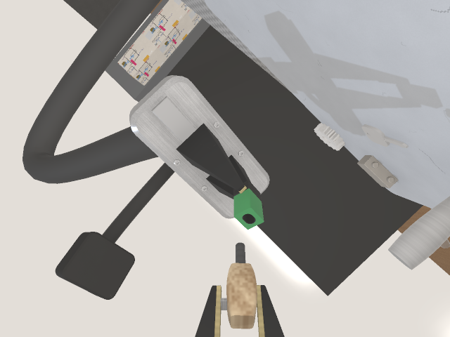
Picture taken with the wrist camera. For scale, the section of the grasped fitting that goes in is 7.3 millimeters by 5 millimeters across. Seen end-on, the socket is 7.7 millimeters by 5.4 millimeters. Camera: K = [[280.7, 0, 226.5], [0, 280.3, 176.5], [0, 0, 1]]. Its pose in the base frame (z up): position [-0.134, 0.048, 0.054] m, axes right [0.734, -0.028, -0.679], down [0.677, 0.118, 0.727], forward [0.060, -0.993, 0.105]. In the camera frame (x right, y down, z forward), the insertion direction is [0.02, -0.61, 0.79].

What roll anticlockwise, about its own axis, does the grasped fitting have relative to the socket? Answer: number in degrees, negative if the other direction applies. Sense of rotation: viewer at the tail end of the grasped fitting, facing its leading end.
-37

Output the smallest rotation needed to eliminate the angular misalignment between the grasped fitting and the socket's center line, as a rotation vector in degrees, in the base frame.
[0, 0, 0]

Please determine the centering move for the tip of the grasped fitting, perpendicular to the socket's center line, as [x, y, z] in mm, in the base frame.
[-3.0, 5.6, -10.3]

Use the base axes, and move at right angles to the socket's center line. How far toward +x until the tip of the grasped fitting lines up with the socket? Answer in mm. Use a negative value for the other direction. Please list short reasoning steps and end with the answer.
Move to the right ≈ 5.4 mm, along [0.70, 0.02, -0.72]
Move away from the viewer ≈ -10.8 mm, along [0.62, -0.51, 0.59]
x: 5.4 × 0.7 + -10.8 × 0.62 = -2.9 mm
=> -2.9

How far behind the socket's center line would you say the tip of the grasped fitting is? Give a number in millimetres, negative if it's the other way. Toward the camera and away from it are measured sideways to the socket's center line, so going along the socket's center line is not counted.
+10.8

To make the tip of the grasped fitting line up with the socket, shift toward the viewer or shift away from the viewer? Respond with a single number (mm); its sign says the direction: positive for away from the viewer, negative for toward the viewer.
-10.8
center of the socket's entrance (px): x=249, y=219
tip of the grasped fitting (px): x=240, y=246
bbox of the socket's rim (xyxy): [242, 214, 255, 223]
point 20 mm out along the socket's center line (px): x=250, y=249
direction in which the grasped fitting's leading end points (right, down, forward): [0.02, -0.61, 0.79]
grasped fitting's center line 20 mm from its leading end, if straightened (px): x=241, y=280
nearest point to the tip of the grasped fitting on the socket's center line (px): x=249, y=232
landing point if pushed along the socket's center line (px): x=239, y=232
